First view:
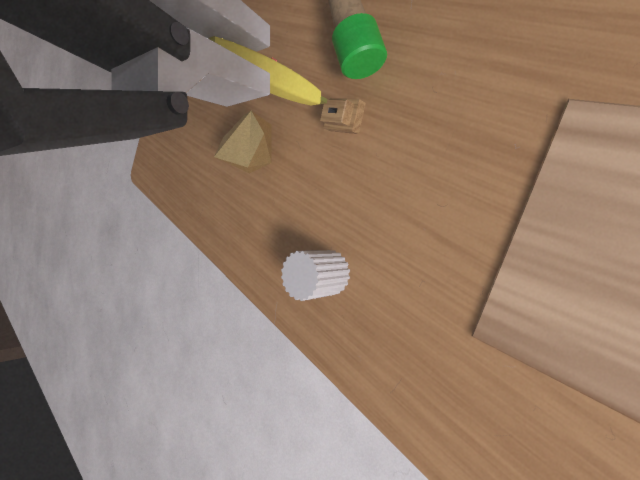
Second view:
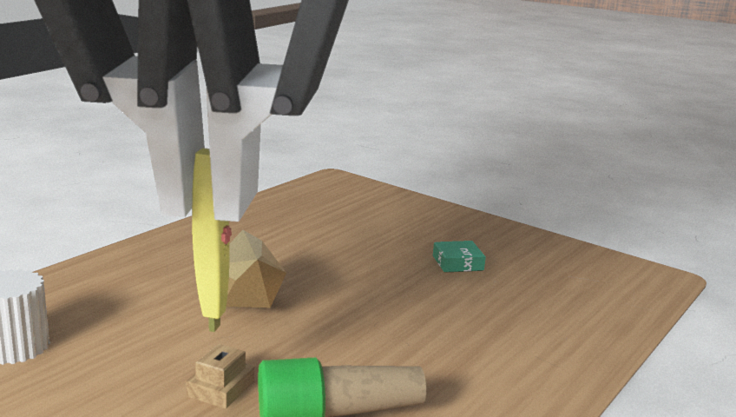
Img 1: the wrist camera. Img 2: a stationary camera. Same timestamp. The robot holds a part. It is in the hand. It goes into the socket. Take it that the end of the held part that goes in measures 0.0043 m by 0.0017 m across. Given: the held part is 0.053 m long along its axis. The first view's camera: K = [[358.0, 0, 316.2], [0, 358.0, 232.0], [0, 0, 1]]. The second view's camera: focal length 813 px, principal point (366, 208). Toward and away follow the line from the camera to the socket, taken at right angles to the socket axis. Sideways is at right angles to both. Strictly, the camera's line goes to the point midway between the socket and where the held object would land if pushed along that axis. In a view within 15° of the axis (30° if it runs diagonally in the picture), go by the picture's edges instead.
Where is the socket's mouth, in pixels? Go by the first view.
(332, 110)
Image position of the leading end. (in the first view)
(323, 101)
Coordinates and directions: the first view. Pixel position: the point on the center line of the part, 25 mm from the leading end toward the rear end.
(279, 80)
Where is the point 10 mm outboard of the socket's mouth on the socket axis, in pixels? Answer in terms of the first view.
(318, 103)
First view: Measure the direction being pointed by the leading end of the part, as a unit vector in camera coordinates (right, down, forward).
[0.62, 0.00, 0.79]
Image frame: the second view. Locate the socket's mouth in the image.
(220, 356)
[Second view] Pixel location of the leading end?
(214, 328)
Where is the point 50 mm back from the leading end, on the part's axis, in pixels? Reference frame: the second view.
(208, 162)
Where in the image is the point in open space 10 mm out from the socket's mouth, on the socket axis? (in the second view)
(220, 326)
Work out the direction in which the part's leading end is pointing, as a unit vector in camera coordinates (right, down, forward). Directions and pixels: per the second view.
[-0.03, 0.93, 0.37]
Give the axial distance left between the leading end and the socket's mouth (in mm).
11.2 mm
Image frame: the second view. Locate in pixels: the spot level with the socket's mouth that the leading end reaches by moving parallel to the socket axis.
(215, 361)
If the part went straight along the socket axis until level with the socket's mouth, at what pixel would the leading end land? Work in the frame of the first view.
(339, 110)
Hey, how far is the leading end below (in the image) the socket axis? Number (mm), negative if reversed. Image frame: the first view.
-1.3
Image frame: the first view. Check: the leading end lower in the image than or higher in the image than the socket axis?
Higher
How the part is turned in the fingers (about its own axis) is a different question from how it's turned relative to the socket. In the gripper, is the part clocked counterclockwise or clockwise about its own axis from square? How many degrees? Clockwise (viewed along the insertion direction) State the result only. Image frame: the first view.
Clockwise, 6°
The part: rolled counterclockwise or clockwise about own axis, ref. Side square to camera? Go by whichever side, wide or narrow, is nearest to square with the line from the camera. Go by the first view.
Counterclockwise
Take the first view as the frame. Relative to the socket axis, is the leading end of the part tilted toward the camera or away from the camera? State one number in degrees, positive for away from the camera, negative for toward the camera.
+1
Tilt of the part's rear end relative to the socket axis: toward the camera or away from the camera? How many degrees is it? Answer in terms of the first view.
Toward, 1°
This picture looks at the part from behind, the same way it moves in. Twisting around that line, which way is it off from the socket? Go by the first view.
Counterclockwise.
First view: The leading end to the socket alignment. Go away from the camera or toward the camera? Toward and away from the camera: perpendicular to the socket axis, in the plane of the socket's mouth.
Away
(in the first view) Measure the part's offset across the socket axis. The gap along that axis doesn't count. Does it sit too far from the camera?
No.
